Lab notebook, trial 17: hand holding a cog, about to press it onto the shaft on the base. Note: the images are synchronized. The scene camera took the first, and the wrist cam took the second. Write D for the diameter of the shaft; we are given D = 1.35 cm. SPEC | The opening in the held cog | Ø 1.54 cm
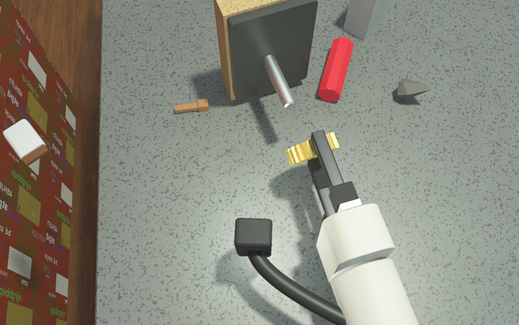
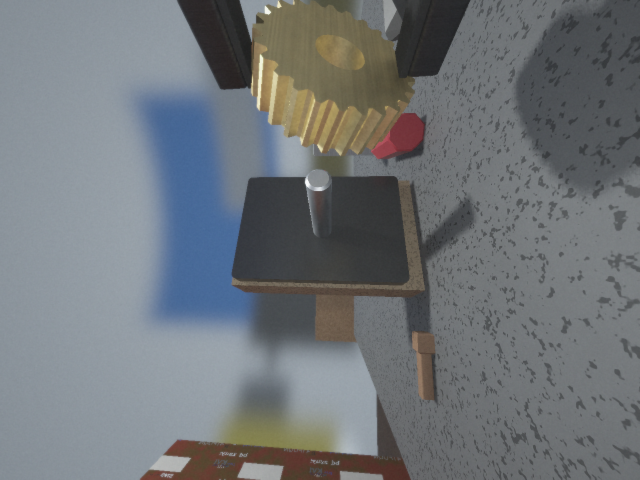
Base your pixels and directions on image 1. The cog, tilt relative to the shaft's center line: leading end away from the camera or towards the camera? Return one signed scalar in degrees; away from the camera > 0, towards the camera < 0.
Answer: -19
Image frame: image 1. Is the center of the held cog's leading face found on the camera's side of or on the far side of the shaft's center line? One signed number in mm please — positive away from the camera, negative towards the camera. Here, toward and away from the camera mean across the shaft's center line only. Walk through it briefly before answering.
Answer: Image 1: leading end at x=309, y=142, shaft at x=290, y=106
Image 2: leading end at x=324, y=98, shaft at x=318, y=178
Let g be the gap along the axis, d the offset away from image 1's camera, and s the offset to the right in image 1
s ≈ 1.5 mm
In image 1 it looks 38.0 mm out along the axis: 0.88 g + 0.47 d = 38.0
In image 2 it looks 4.4 mm across the axis (right is positive): 0.98 d - 0.19 s = 4.4
Solving: g = 40.6 mm, d = 4.8 mm
Final answer: +4.8
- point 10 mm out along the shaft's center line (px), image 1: x=294, y=114
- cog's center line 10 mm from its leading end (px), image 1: x=313, y=151
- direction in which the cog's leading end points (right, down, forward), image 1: [-0.35, -0.93, 0.07]
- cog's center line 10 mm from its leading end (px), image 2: x=334, y=68
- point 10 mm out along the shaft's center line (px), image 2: x=317, y=164
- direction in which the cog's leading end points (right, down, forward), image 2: [-0.27, 0.39, 0.88]
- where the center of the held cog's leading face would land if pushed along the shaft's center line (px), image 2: x=326, y=173
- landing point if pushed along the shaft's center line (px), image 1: x=293, y=108
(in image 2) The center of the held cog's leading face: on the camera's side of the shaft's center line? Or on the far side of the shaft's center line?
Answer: far side
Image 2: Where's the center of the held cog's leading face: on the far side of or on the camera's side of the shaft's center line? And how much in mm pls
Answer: far side, 2.5 mm
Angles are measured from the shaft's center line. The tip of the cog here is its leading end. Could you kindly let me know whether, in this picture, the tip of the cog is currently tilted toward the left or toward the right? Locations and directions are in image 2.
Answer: The tip is tilted toward the left.
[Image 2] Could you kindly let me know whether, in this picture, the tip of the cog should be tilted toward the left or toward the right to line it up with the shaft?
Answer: The tip should be tilted toward the right.
